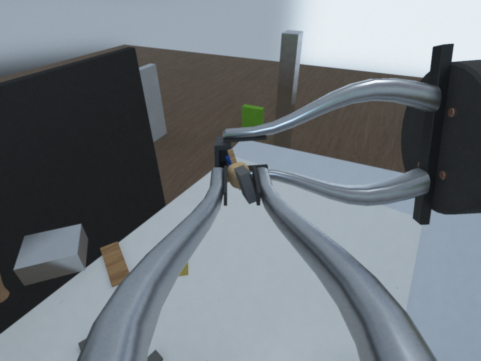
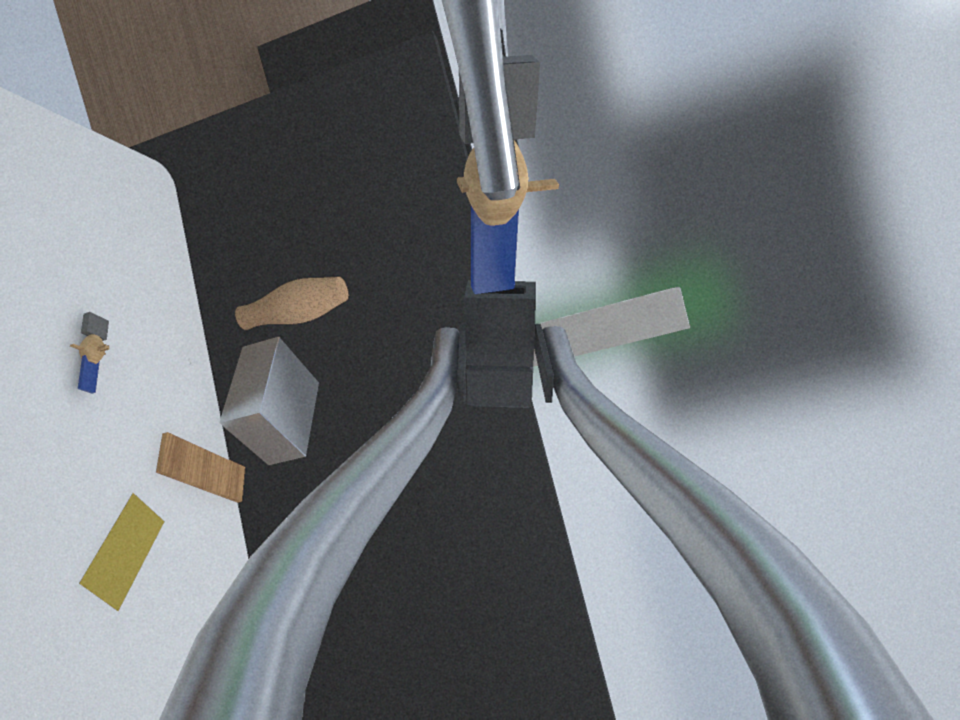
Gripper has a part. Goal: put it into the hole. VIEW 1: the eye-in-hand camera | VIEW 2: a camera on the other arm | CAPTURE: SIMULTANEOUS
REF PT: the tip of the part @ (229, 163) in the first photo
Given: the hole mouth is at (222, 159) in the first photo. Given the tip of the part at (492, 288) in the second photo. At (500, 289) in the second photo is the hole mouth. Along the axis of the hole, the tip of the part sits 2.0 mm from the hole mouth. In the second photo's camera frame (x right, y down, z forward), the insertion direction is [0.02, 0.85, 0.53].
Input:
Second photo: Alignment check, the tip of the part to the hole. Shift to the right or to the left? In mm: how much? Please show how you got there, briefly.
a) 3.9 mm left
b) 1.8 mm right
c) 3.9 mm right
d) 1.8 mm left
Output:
Tip at (492, 288), hole at (500, 289)
Gap along the axis ≈ 2.0 mm
Pushed straight in, it lands at (492, 296)
Its miss has a component of 8.1 px to the left
Scale that way ≈ 4.47 px/mm
Offset = 8.1 / 4.47 = 1.8 mm
Final answer: b
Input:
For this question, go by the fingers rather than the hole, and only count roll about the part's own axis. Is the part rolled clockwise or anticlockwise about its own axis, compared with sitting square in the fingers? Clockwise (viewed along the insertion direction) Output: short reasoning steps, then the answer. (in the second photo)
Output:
Across its tip, its midline runs from (473, 290) to (512, 285)
Square in the fingers, that would run from (472, 287) to (512, 289)
So it's rolled about 18° anticlockwise
Final answer: Anticlockwise
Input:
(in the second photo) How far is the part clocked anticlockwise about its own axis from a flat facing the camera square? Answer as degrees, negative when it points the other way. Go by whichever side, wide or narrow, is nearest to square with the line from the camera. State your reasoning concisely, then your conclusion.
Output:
Across its tip, its midline runs from (473, 290) to (512, 285)
Square to the camera, that would run from (472, 287) to (512, 288)
So it's rolled about 16° anticlockwise
Final answer: +16
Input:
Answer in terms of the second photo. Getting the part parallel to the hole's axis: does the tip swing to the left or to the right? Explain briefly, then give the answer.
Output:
Tip at (492, 288)
10 mm back along its center line: (493, 248)
If it were straight, that would be at (492, 244)
The difference has a component of 1.3 px to the right
At about 4.79 px/mm, that's 1.3 / 4.79 = 0.3 mm
Its rear end leans asin(0.3 / 10) = 2° that way, so its tip points to the left
Final answer: Right
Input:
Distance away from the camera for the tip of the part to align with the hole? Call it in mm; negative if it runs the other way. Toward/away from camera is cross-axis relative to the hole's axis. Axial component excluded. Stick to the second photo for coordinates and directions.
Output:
+3.7
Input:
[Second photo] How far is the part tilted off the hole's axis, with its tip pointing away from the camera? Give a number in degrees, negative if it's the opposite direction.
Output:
+10
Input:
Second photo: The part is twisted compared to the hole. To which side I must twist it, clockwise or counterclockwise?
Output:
Clockwise
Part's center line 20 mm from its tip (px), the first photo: (236, 172)
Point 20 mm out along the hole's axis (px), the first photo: (222, 169)
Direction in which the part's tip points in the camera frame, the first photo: [-0.21, -0.27, 0.94]
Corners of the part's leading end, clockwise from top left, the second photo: (472, 287), (510, 282), (513, 288), (474, 294)
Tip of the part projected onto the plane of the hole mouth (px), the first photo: (229, 162)
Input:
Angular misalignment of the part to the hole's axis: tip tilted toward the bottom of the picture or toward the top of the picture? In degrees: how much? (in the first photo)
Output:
Down, 2 degrees
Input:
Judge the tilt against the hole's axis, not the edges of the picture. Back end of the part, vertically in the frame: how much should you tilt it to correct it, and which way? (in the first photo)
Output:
2°, down
